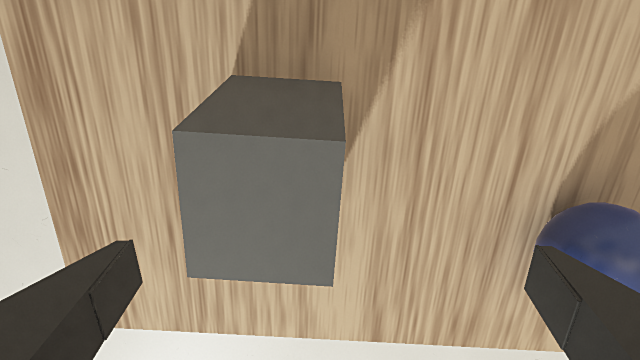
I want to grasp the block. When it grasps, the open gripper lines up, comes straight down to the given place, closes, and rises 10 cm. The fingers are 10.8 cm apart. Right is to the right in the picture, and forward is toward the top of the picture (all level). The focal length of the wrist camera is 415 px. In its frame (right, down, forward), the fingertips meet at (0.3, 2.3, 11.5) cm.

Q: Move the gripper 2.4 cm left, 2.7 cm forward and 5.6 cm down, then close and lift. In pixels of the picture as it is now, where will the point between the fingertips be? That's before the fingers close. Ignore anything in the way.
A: (267, 110)

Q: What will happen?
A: It's held firmly, and lifts cleanly.

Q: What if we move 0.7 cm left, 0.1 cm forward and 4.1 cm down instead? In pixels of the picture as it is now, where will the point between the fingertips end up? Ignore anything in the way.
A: (313, 191)

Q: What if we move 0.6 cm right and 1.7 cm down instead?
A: (351, 231)

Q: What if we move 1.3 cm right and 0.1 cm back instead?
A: (377, 269)

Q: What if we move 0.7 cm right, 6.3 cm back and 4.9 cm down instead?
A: (346, 312)

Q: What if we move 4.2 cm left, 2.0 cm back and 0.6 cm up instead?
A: (185, 331)

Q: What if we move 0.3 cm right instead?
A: (343, 264)

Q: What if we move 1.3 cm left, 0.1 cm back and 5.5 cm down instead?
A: (299, 178)
